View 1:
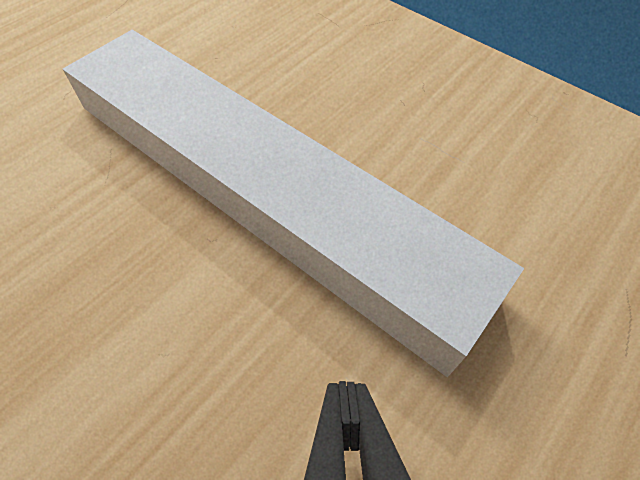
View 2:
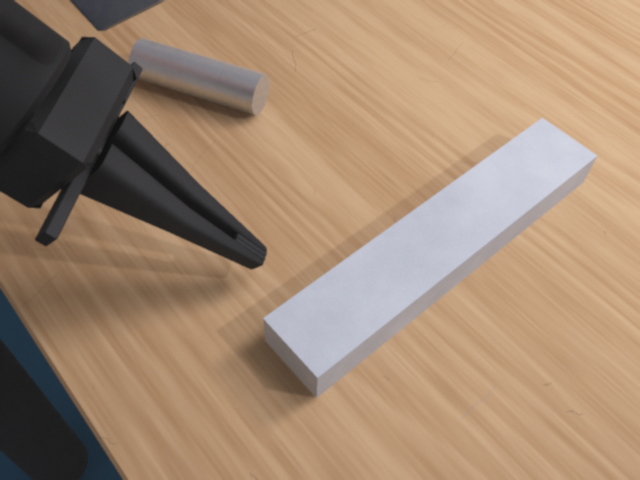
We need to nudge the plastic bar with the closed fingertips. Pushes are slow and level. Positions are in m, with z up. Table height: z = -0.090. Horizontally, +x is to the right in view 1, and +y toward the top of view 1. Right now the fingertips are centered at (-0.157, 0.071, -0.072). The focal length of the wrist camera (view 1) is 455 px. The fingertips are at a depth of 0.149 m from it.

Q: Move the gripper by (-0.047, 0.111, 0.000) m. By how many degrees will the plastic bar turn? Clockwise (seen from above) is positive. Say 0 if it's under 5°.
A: 0

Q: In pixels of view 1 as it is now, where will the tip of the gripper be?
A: (235, 145)
